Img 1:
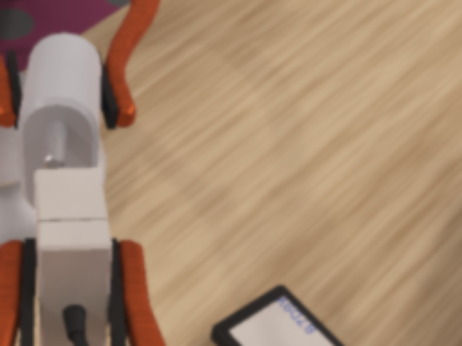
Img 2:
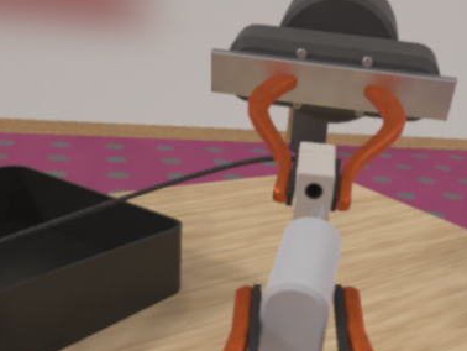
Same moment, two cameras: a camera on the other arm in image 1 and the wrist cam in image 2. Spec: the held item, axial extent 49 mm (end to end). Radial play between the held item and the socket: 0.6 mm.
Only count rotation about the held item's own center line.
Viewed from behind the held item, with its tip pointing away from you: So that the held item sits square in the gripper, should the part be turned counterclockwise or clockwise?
Counterclockwise
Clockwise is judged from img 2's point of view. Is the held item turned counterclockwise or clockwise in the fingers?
Clockwise
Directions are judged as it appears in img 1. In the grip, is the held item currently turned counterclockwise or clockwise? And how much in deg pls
Counterclockwise, 5 degrees
